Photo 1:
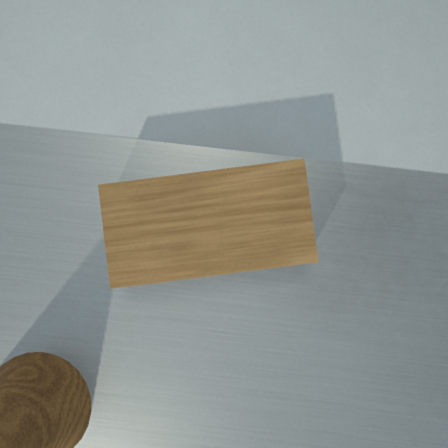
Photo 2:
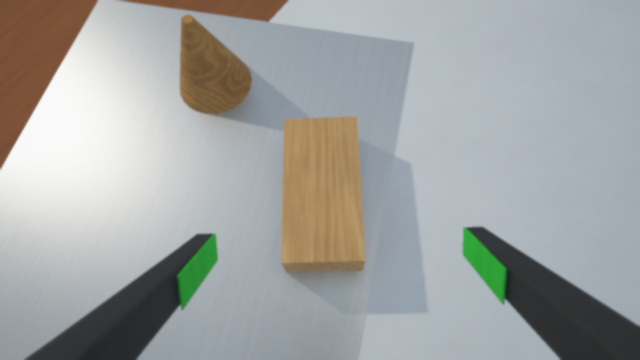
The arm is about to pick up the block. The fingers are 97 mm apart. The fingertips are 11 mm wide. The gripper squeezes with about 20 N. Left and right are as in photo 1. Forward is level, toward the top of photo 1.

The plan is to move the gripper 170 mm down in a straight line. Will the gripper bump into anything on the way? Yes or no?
Yes
